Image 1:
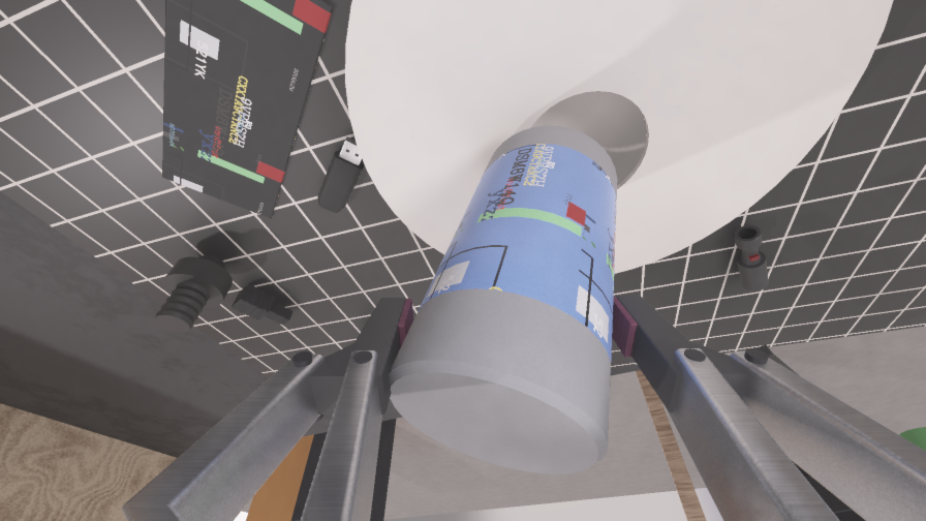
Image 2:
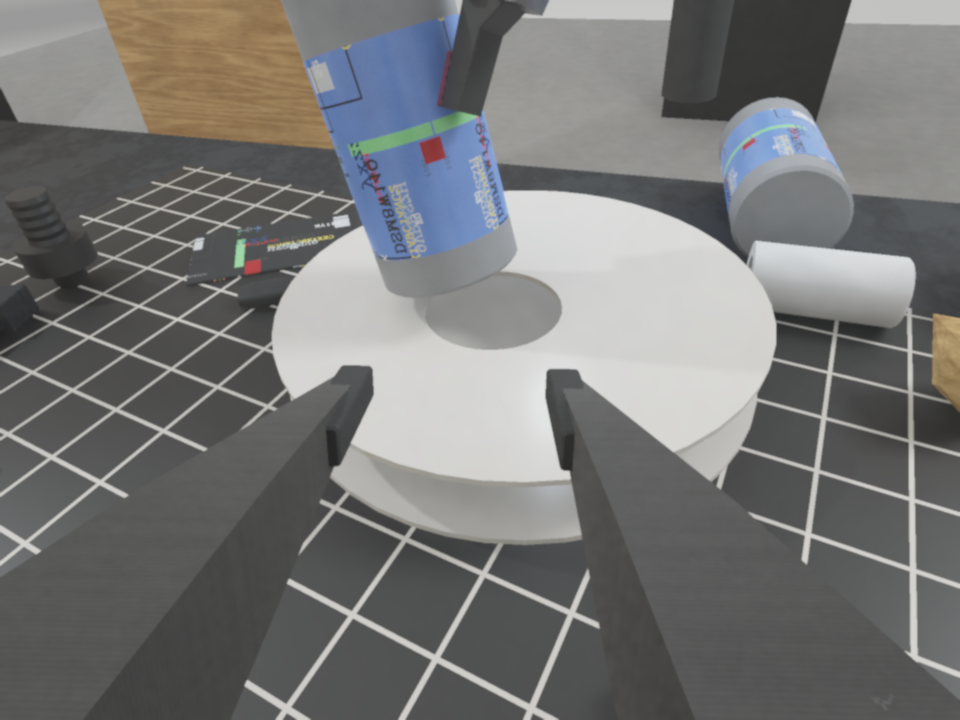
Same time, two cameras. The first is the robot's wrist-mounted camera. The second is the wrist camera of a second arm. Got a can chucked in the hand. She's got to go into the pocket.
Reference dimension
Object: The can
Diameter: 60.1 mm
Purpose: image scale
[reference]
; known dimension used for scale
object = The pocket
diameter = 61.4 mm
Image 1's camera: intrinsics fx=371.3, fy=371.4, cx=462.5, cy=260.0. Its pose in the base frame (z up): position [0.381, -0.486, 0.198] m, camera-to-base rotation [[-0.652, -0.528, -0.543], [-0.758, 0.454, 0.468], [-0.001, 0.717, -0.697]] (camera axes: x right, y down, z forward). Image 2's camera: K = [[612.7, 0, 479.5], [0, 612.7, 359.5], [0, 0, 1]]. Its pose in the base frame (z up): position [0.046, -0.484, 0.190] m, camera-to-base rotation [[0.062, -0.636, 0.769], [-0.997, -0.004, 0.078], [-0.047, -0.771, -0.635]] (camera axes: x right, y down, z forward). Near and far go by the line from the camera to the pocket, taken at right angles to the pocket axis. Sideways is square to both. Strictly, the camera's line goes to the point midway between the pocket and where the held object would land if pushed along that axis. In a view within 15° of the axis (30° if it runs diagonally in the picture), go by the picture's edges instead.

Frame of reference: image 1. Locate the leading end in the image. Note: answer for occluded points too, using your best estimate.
(548, 184)
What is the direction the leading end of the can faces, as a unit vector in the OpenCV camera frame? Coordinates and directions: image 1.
[0.29, -0.69, 0.66]
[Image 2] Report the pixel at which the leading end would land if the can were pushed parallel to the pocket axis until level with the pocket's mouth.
(454, 298)
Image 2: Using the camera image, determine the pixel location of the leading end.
(452, 269)
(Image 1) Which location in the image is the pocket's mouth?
(582, 155)
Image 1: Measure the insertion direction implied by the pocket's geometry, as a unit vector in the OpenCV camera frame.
[0.00, -0.72, 0.70]
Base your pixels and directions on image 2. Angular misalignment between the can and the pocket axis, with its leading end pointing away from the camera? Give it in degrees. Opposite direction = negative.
-12
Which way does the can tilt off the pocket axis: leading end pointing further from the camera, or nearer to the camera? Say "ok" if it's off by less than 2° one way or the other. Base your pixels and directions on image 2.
nearer
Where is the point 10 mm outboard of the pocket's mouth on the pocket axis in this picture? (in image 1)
(587, 166)
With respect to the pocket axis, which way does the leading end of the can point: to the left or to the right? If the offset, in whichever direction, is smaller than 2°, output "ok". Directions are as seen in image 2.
right
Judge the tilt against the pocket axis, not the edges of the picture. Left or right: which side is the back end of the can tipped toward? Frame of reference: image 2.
Left
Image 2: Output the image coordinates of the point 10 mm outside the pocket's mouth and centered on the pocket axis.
(492, 288)
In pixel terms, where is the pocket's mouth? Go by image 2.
(493, 307)
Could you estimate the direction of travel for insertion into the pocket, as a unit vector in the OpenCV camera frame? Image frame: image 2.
[0.05, 0.77, 0.63]
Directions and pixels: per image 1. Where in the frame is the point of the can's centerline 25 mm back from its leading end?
(540, 217)
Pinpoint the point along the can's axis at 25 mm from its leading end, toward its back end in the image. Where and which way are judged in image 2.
(435, 214)
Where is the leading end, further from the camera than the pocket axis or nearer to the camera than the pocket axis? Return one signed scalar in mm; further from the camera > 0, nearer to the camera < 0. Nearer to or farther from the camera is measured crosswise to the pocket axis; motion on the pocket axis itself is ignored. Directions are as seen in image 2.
+8.6
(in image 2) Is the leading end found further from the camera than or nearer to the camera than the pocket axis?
further
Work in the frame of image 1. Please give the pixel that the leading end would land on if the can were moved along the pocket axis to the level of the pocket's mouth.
(543, 166)
